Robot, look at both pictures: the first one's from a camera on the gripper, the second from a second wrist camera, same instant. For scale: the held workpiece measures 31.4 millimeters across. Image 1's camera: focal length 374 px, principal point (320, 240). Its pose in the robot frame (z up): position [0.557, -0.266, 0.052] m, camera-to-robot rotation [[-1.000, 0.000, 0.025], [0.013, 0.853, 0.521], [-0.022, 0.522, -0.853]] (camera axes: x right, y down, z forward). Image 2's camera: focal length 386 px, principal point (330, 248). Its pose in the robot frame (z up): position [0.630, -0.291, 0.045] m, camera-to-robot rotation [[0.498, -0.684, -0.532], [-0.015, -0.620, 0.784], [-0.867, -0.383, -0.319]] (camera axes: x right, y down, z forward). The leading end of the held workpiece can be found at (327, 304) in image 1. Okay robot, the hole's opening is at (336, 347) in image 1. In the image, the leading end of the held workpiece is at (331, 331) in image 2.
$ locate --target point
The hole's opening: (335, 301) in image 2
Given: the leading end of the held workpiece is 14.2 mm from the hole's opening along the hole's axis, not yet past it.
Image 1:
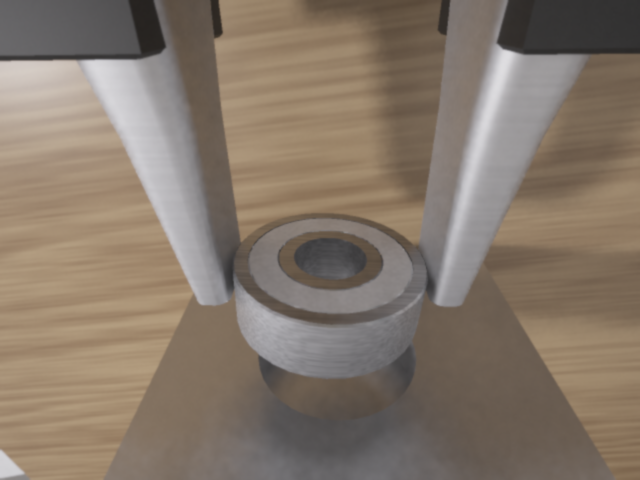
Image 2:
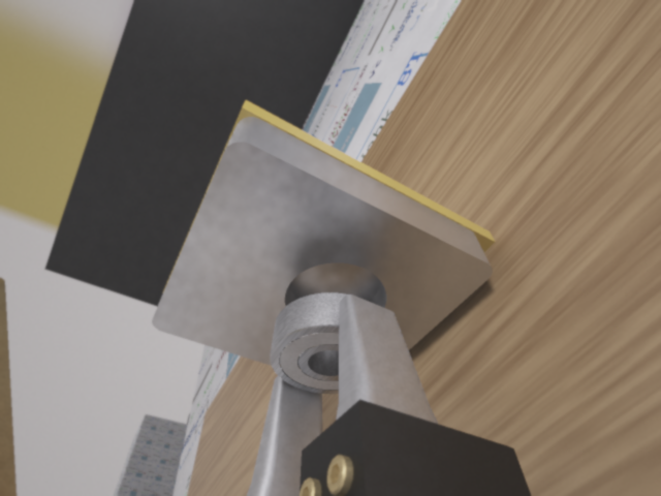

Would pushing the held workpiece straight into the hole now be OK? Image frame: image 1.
No. Tilt the held workpiece's rear end 3.2 degrees left, pivoting on its leading end. Shift the held workpiece 1.9 mm right and 2.9 mm to the far side. Then guide it straight in.
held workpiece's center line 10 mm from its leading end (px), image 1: (330, 258)
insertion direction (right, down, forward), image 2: [-0.01, -0.62, 0.78]
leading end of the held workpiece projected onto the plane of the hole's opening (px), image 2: (330, 294)
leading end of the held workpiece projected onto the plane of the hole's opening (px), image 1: (327, 359)
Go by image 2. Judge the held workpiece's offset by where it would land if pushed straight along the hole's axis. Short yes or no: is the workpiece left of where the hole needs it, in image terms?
Yes
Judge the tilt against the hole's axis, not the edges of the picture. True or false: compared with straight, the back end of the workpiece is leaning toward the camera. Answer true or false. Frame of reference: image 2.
false
